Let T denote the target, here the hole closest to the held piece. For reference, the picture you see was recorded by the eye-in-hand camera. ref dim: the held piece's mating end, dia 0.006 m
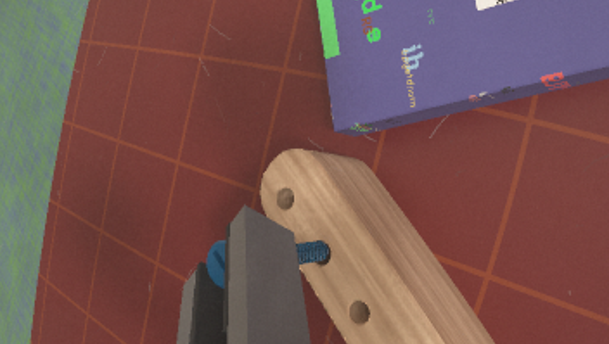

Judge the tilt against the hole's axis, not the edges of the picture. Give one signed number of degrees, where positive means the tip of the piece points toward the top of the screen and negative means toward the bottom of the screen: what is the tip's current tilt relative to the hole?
2
